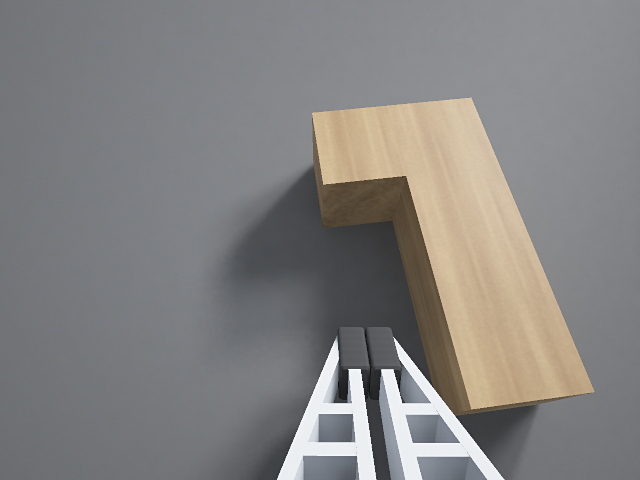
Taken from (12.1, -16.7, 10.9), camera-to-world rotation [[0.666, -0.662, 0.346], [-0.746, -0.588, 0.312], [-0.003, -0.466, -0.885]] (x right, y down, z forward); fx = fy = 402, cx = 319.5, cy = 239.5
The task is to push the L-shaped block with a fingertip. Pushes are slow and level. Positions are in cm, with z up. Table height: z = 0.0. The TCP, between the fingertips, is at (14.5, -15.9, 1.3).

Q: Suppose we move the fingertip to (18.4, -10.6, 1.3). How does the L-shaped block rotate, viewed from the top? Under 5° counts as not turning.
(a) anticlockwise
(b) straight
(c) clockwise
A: c

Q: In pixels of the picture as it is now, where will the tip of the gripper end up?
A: (309, 136)

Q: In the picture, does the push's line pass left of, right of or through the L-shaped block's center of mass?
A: Left of it

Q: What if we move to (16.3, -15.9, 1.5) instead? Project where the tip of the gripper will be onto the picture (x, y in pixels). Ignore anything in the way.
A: (410, 284)

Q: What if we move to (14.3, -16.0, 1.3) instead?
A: (362, 350)
